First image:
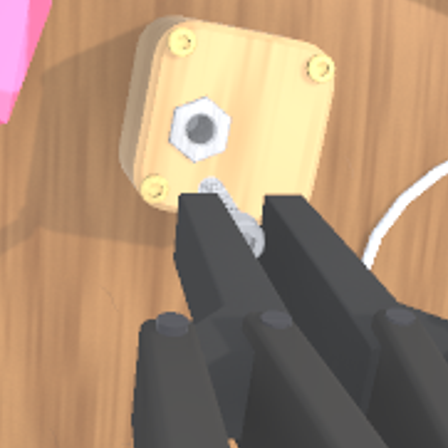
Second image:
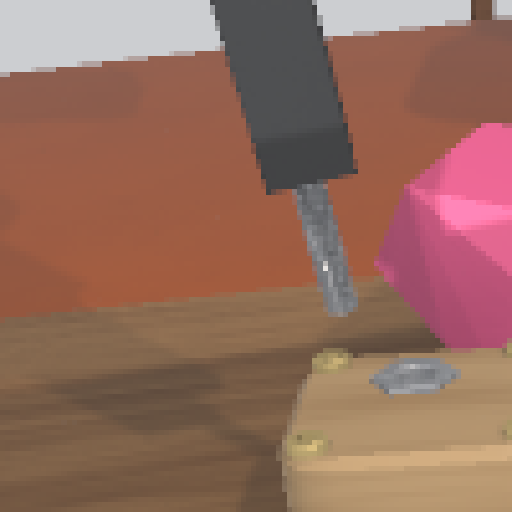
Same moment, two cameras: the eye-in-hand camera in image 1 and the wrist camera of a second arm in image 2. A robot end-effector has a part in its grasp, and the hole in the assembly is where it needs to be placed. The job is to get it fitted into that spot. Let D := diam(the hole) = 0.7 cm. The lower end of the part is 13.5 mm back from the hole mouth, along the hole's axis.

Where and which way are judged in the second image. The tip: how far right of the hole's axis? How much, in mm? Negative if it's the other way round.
-11.1
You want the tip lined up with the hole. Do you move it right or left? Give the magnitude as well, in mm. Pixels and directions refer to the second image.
Right, 11.1 mm
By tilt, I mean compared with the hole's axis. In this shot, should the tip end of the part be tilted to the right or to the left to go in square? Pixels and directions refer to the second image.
It should be tilted to the left.
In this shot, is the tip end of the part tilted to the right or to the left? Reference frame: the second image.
It's tilted to the right.
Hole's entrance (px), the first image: [200, 130]
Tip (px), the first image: [210, 188]
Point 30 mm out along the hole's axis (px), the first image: [232, 154]
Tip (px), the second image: [343, 309]
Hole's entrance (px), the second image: [414, 372]
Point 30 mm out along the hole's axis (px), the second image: [396, 211]
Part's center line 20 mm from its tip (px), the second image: [312, 201]
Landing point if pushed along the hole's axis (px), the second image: [352, 379]
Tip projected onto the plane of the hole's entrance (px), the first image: [197, 175]
